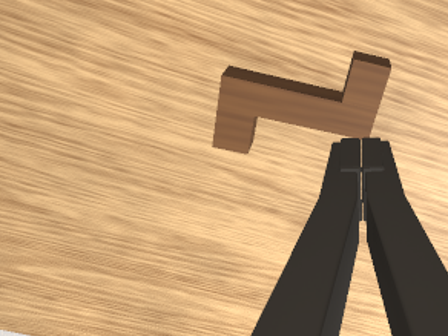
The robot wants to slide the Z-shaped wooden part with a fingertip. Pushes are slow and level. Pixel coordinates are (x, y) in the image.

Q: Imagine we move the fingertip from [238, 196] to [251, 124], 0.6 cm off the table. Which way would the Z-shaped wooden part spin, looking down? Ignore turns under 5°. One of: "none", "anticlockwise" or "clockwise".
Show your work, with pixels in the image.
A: In the image, it goes mostly up.
The center of mass is at [299, 103].
The push's line passes left of the center of mass.
Pushing up, left of the center of mass, turns it clockwise.
Answer: clockwise
